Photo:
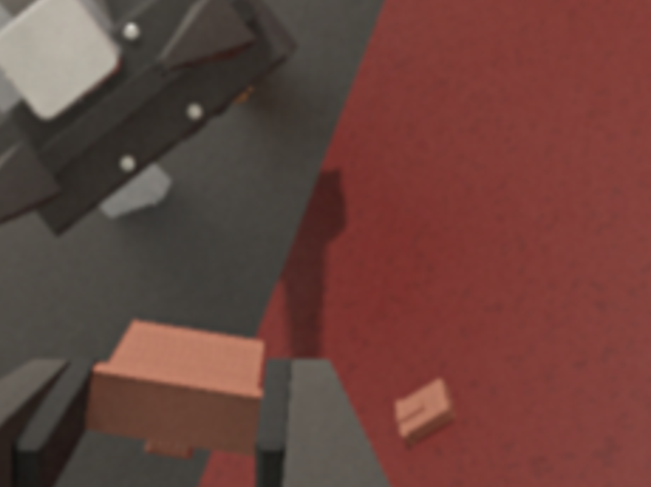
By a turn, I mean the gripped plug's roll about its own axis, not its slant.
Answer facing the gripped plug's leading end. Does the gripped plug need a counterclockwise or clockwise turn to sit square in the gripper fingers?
clockwise
